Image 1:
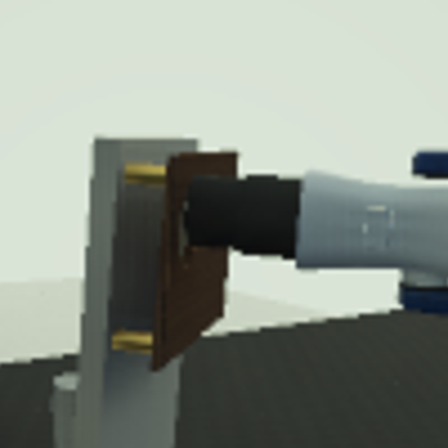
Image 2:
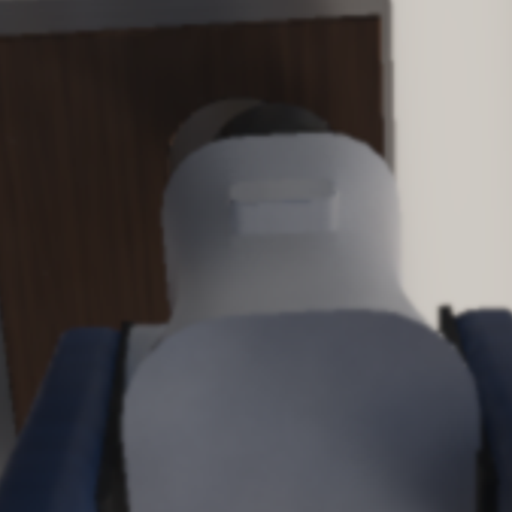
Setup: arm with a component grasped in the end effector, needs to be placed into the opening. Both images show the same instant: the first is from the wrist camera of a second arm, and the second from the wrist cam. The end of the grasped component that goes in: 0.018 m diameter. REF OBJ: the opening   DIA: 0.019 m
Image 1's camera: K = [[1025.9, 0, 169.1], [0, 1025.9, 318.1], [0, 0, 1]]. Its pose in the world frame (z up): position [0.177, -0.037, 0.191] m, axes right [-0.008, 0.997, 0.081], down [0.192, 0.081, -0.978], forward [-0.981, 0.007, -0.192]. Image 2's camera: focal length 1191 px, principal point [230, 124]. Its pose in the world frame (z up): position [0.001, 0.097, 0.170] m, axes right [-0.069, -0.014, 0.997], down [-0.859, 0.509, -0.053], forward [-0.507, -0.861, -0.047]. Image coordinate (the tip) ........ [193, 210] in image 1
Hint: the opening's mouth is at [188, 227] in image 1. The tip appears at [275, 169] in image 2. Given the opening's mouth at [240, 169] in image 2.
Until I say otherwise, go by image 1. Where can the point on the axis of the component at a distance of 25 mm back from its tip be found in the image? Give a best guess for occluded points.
[291, 218]

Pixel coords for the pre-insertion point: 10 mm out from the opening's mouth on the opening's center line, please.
[227, 232]

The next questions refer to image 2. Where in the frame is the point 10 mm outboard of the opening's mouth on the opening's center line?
[238, 196]

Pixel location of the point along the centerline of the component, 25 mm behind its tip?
[282, 241]

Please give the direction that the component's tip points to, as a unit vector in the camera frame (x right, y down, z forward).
[0.01, -0.27, 0.96]

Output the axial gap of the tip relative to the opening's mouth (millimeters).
0.7

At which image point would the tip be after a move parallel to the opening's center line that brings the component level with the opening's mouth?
[275, 168]

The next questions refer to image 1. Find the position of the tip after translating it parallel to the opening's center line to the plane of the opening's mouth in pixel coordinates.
[190, 209]

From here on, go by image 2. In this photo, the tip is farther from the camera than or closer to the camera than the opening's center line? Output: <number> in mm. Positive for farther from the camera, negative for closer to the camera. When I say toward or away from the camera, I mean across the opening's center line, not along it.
-0.3

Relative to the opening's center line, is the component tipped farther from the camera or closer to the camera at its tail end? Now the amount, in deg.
1.3 degrees closer

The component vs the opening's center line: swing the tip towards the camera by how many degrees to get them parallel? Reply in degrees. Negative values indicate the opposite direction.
1.3

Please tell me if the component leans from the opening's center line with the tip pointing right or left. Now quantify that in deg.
1.2 degrees left
